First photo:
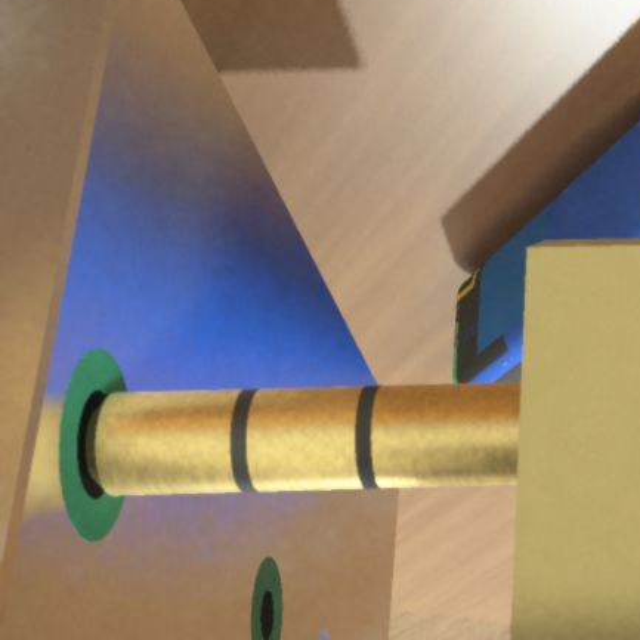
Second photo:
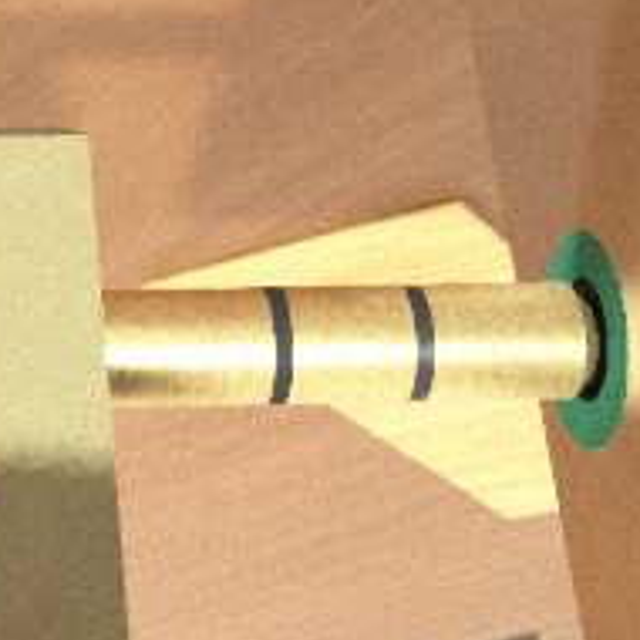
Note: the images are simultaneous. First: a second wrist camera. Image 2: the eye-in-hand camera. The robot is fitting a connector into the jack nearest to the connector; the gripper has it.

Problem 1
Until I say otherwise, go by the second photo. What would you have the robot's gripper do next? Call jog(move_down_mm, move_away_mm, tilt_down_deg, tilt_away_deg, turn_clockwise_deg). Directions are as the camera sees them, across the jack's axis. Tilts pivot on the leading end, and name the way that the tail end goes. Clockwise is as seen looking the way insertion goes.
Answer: jog(0.0, 0.0, 0, 0, 0)
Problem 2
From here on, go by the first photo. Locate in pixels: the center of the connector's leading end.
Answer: (99, 444)
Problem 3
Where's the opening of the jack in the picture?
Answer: (97, 444)
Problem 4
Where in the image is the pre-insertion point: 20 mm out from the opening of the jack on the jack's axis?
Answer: (419, 435)
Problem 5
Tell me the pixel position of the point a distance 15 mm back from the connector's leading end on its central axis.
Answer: (341, 437)
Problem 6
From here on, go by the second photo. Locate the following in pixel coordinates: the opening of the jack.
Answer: (585, 339)
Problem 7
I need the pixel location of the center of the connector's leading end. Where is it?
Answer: (582, 339)
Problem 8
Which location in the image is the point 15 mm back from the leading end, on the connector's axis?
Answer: (307, 344)
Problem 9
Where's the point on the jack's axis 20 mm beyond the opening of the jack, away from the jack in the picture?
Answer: (219, 345)
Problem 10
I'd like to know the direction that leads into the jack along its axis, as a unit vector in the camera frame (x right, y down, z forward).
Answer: [1.00, -0.01, 0.02]
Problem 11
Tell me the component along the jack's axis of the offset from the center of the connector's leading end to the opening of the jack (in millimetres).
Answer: 0.2
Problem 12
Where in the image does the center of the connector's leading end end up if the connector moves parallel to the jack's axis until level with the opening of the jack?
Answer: (584, 339)
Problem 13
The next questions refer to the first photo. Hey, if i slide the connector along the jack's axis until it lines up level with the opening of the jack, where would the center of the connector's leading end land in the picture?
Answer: (96, 444)
